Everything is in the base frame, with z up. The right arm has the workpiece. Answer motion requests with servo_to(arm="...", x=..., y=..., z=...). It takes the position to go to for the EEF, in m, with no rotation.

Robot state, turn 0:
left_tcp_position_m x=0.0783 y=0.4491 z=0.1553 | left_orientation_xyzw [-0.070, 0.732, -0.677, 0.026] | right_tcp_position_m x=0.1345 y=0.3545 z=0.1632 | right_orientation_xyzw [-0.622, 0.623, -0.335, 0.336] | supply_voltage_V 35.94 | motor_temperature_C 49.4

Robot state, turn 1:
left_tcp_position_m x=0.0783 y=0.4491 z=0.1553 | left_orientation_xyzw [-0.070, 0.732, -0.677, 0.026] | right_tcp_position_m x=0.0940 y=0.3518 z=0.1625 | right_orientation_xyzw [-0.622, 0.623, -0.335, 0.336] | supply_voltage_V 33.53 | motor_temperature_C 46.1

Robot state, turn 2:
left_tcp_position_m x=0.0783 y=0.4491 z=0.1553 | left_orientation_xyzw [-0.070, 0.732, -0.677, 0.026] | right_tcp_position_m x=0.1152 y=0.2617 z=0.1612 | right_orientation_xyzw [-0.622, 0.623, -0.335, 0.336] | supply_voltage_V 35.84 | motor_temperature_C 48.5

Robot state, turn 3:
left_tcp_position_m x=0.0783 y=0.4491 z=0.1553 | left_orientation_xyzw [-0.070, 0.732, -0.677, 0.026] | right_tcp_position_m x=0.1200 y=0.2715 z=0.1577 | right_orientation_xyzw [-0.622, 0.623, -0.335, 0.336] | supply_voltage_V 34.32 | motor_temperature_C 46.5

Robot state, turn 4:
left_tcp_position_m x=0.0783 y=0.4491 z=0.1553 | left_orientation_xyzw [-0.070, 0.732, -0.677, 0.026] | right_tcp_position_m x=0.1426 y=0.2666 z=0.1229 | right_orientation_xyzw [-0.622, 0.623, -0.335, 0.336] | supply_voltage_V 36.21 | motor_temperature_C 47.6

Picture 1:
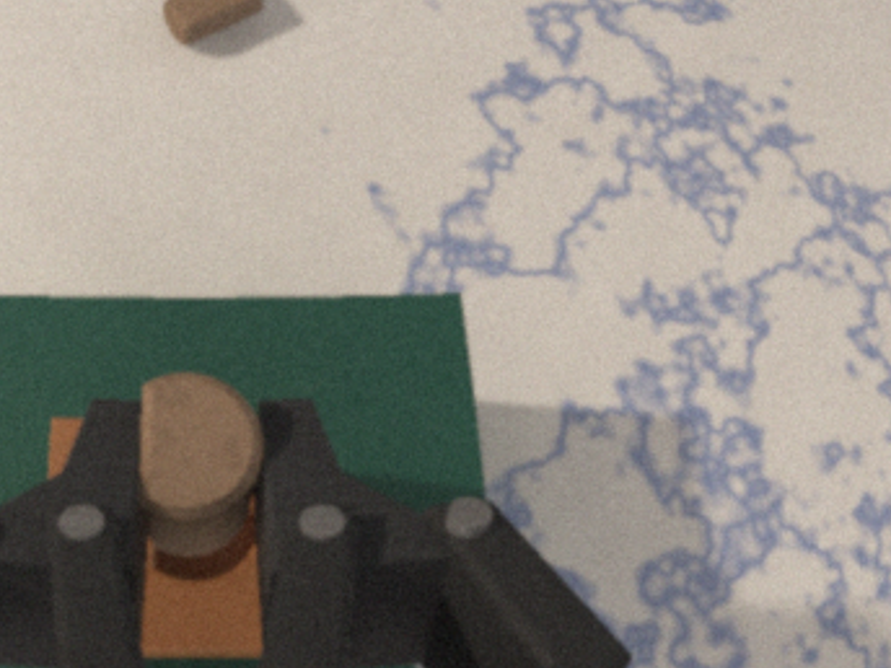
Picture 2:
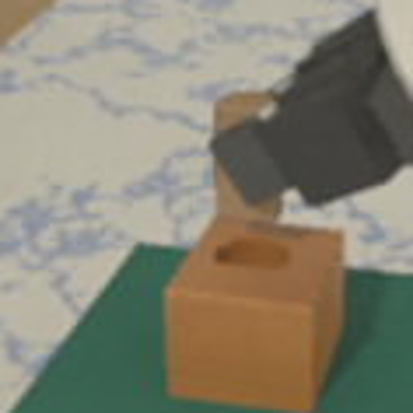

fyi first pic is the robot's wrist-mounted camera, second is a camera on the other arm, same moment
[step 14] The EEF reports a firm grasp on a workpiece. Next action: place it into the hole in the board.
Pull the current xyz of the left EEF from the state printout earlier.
x=0.0783 y=0.4491 z=0.1553

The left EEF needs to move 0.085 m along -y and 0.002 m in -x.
servo_to(arm="left", x=0.0763, y=0.3641, z=0.1553)

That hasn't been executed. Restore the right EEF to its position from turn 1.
servo_to(arm="right", x=0.0940, y=0.3518, z=0.1625)
